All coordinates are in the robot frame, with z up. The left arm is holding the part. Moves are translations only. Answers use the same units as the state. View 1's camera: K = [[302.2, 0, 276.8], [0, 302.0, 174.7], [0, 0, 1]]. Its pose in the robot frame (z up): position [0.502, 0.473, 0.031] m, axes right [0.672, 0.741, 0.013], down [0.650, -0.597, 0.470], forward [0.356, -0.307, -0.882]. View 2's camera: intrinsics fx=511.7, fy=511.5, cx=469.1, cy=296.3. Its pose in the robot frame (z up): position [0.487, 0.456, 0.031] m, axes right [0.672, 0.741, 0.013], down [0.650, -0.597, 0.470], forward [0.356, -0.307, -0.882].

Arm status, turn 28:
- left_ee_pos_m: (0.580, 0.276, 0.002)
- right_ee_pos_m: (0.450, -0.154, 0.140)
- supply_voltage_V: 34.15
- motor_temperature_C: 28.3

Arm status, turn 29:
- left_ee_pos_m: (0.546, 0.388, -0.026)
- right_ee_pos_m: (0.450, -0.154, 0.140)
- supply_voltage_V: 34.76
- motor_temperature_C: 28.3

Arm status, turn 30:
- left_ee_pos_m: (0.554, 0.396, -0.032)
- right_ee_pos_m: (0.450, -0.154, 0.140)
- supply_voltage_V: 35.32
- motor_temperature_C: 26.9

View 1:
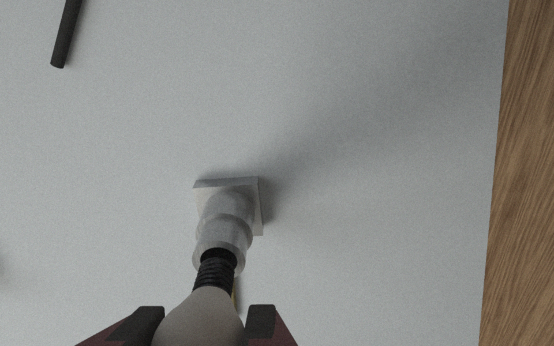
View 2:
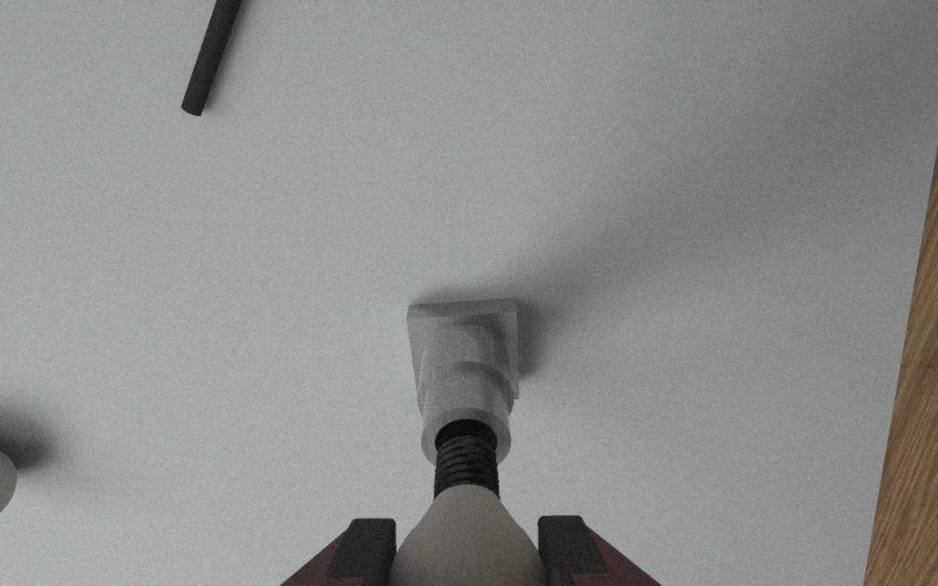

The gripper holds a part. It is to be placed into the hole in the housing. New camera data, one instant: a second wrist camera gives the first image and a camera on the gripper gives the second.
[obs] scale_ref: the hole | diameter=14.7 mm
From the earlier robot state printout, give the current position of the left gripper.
(0.554, 0.396, -0.032)

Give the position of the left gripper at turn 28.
(0.580, 0.276, 0.002)

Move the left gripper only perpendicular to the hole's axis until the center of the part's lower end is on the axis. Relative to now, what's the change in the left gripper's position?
(0.000, 0.000, 0.000)
